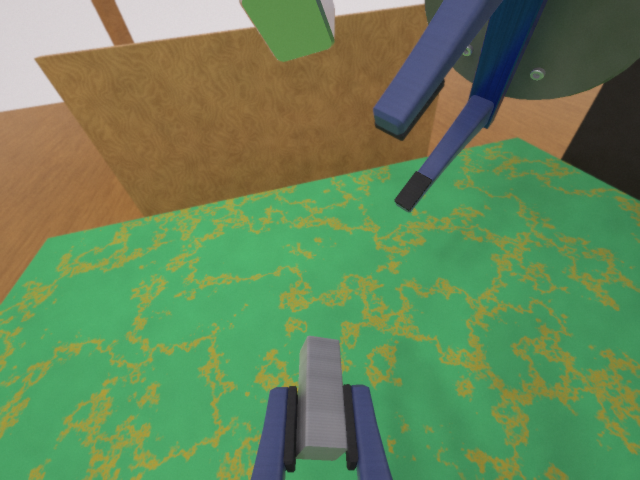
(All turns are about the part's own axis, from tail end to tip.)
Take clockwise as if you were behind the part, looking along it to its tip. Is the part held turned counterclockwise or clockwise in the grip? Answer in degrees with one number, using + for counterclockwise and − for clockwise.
-17

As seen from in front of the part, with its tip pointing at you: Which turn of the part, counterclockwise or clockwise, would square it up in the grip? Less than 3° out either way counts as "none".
clockwise

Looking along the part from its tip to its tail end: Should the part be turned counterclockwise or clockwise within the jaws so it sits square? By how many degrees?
clockwise, 17°
